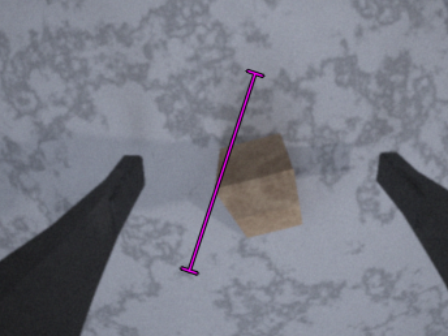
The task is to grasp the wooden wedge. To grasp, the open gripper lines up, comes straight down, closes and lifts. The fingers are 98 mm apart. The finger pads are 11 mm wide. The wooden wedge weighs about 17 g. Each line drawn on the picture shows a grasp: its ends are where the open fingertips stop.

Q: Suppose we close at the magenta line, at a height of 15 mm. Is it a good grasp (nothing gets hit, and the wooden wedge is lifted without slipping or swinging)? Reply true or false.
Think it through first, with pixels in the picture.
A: Open fingertips: [189, 270] and [255, 73]
Way in: clear.
The fingers overlap it by 24 mm from their tips.
They meet a corner or a slope.
That's too steep for friction to hold.
Answer: false
